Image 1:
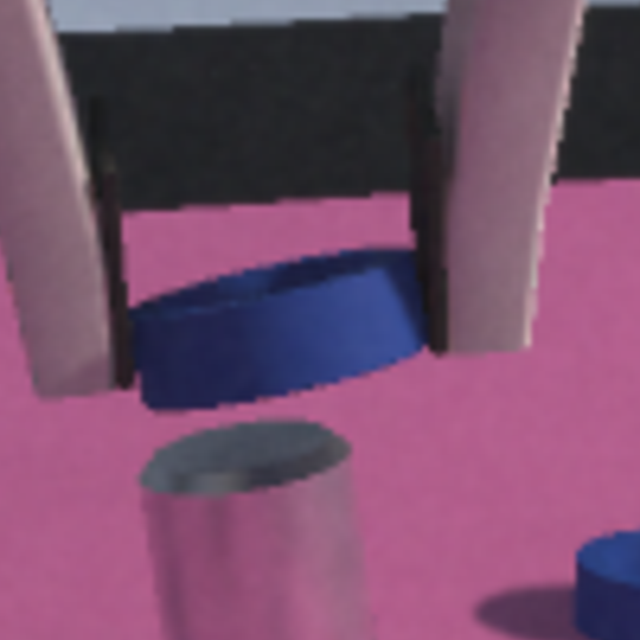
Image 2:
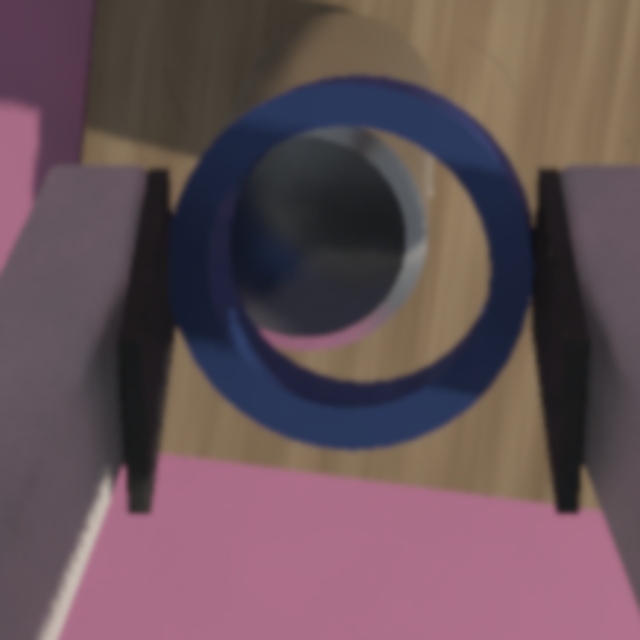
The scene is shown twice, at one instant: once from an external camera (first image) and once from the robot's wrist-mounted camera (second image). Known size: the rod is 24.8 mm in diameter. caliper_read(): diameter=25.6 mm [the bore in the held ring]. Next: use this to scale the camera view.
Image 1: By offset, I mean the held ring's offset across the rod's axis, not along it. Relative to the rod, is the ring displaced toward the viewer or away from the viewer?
Away from the viewer

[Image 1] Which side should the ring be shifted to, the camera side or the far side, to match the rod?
The camera side, 1.3 mm.

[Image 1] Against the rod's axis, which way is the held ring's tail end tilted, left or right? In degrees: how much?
left, 4°

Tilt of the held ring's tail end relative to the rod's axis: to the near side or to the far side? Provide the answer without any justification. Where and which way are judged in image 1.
far side

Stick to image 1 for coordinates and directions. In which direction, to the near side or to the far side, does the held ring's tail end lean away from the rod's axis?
far side

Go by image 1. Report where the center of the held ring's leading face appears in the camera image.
[286, 375]

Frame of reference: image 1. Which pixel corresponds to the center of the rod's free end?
[241, 445]

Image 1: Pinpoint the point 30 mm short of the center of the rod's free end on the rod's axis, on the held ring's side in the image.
[204, 183]

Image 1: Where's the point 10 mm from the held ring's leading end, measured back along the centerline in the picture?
[267, 287]

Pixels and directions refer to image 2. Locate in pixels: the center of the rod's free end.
[302, 237]

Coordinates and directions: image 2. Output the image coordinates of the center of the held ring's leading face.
[361, 248]

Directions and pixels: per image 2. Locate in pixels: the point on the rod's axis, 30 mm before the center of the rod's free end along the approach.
[274, 335]

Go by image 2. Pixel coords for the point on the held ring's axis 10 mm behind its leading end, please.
[348, 266]

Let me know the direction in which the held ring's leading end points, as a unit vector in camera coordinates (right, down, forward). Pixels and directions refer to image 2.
[0.12, -0.04, 0.99]

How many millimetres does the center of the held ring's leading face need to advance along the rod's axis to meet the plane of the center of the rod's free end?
7.0 mm

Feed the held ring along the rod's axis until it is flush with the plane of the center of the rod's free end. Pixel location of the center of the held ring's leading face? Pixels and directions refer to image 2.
[364, 228]

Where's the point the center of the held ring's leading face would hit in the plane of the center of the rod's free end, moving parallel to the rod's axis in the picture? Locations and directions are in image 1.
[294, 435]

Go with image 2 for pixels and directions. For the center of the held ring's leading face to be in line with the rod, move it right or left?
left
